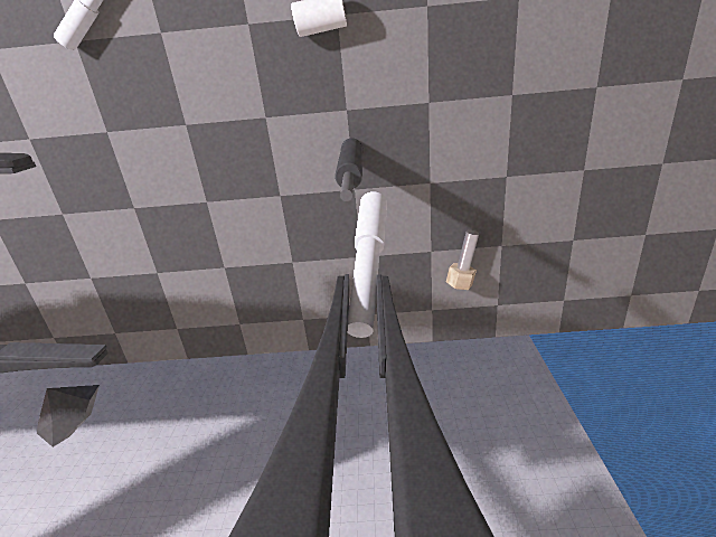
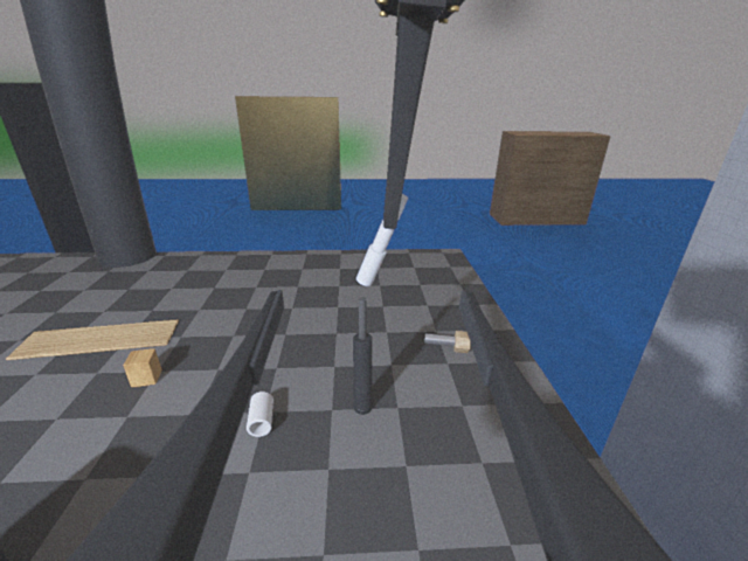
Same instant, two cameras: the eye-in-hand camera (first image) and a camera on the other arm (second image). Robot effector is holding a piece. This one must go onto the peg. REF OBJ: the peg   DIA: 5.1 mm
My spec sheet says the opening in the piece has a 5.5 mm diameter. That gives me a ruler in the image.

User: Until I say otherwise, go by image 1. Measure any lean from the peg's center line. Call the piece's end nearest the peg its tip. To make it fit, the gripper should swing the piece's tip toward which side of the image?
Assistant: Left
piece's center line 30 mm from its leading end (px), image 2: (381,241)
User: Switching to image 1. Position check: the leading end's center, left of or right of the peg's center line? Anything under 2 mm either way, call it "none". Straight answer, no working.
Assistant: right
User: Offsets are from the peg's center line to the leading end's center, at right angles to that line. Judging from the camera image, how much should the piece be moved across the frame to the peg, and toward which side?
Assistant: 11.3 mm toward the left
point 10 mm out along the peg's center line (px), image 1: (345,203)
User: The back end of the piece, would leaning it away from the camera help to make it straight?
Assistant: No
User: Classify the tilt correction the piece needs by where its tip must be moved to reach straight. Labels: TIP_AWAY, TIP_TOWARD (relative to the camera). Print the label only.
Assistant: TIP_AWAY
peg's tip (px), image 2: (362,299)
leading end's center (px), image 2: (364,280)
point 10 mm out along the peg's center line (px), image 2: (362,284)
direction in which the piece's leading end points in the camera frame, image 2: [-0.35, 0.78, 0.51]
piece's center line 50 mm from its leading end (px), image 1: (362,302)
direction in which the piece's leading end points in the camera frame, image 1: [0.09, -0.73, 0.68]
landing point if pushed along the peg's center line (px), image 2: (364,290)
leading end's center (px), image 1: (374,202)
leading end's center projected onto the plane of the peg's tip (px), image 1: (373,196)
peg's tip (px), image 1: (346,195)
